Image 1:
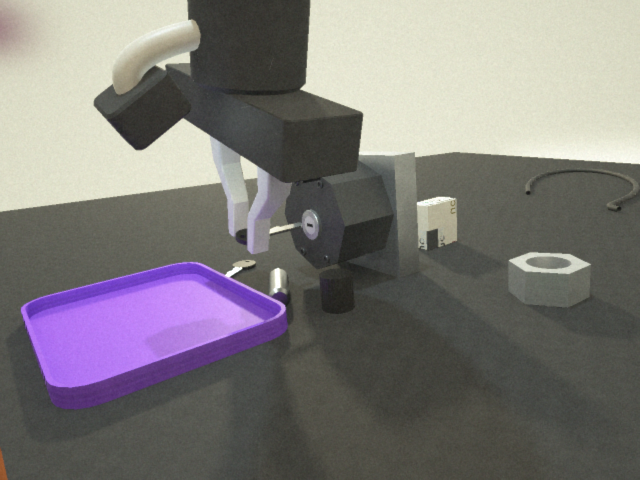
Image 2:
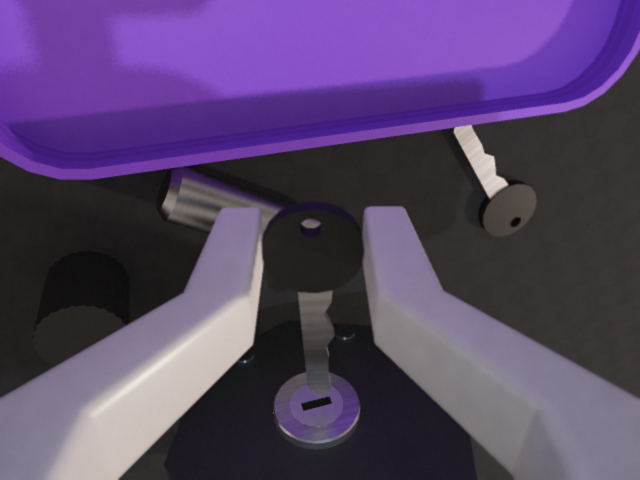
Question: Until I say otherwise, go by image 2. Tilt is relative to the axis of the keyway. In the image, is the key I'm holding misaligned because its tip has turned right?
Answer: Yes
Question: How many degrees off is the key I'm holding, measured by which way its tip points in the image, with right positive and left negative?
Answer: 2°
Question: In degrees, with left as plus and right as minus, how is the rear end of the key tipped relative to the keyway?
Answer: +2°
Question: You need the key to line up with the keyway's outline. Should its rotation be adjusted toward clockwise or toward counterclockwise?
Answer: It should be adjusted toward counterclockwise.
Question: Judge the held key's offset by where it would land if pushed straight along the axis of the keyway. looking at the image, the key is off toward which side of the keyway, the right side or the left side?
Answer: the right side
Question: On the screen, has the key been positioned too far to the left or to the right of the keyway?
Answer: It has been positioned too far to the right.
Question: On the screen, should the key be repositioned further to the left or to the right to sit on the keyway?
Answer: It should be repositioned further to the left.
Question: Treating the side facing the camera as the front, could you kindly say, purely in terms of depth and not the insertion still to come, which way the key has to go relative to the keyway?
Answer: Toward the back
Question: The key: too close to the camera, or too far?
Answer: Too close
